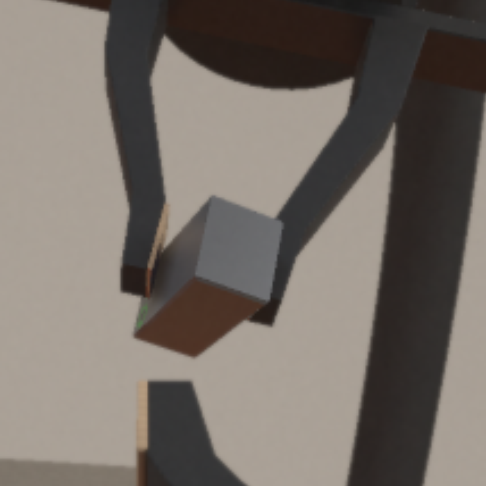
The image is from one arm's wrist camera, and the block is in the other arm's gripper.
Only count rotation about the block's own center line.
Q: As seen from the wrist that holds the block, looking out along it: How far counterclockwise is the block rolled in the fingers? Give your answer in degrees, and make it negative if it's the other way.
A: 18
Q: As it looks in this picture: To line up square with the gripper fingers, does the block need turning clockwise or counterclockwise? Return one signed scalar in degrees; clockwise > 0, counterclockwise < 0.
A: -18
